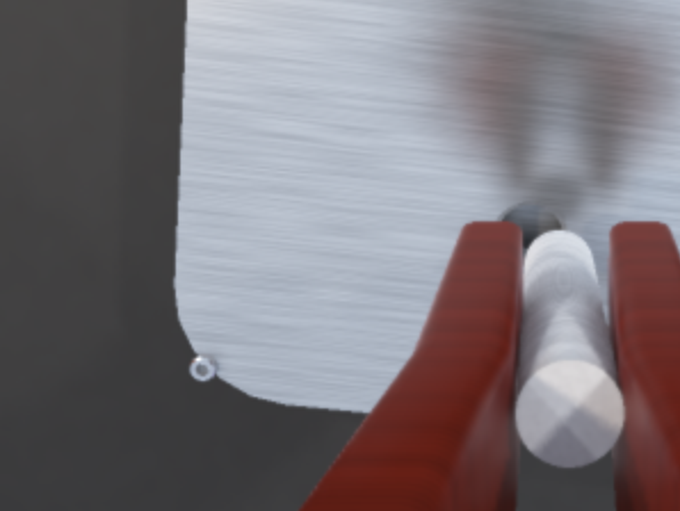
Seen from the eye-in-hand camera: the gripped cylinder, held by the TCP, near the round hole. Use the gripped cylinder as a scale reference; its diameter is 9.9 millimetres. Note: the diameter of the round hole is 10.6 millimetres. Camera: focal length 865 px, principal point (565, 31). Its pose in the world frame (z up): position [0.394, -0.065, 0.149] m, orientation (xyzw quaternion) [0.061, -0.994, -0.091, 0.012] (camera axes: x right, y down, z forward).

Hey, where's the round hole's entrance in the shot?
(529, 238)
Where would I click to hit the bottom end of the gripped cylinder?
(559, 264)
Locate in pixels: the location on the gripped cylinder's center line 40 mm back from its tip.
(567, 383)
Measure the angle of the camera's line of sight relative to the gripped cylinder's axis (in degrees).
17 deg
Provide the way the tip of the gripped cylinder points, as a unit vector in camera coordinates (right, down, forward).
[-0.03, -0.02, 1.00]
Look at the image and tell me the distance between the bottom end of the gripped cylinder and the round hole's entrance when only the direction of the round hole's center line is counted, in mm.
13.0 mm
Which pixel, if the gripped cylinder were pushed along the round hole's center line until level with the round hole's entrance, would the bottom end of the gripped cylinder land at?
(558, 228)
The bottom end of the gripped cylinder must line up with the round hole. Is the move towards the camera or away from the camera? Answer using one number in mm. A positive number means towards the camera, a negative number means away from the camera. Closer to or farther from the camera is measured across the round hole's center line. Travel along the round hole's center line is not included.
-1.9
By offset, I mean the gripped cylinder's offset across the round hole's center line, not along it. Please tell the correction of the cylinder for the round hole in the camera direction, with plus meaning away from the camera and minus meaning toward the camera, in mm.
+1.9 mm
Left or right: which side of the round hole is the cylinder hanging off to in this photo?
right
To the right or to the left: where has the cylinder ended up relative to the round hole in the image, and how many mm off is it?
To the right, 4.5 mm
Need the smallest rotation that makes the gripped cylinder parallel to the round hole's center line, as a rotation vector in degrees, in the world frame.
[-9, 0, 0]
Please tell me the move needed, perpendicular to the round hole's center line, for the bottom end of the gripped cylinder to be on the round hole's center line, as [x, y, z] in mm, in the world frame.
[4.4, 2.3, 0.0]
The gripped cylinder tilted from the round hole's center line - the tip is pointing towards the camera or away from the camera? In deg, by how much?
away, 9 deg
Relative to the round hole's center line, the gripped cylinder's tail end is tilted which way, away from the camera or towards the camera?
towards
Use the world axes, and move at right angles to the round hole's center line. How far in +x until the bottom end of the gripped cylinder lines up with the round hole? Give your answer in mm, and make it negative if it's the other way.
4.4
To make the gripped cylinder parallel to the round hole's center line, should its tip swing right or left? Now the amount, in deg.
right, 1 deg
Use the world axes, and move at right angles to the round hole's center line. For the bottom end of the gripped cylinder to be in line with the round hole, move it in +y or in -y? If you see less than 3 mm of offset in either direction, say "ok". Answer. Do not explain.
ok
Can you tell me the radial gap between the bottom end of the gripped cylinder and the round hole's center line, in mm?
4.9 mm
